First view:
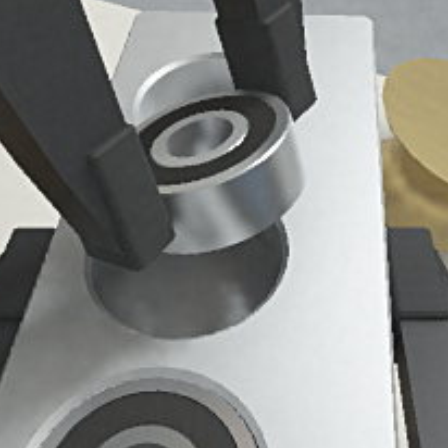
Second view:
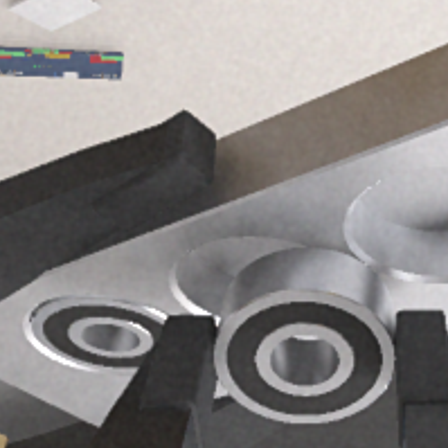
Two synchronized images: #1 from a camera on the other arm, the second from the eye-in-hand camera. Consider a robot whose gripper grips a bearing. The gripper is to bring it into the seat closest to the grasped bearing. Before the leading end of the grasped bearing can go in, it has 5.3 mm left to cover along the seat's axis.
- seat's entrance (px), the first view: (187, 249)
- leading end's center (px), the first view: (218, 191)
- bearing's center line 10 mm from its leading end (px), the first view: (200, 139)
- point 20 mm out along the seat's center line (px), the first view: (176, 158)
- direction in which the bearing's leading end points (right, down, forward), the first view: [0.25, 0.89, 0.39]
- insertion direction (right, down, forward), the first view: [0.01, 0.81, 0.58]
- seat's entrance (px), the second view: (261, 289)
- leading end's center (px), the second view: (308, 315)
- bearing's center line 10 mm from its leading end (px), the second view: (305, 358)
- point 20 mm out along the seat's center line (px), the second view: (247, 398)
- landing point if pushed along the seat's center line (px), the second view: (311, 289)
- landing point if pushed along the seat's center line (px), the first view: (219, 214)
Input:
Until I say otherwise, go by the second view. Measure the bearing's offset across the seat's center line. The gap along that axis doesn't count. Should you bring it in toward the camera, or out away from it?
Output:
Out away from it
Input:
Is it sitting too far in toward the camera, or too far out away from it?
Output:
Too far in toward the camera
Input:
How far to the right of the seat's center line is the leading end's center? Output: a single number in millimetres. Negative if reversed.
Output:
+8.6
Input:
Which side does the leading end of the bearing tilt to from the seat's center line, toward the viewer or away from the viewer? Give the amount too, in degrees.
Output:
18° away
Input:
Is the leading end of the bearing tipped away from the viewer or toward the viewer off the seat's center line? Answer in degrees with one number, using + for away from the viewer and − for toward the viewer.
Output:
+18
